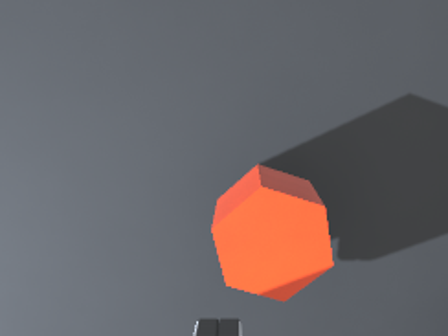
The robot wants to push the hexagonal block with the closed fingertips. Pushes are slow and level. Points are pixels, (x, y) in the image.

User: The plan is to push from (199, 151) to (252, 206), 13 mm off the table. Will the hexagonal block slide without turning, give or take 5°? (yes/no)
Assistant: yes
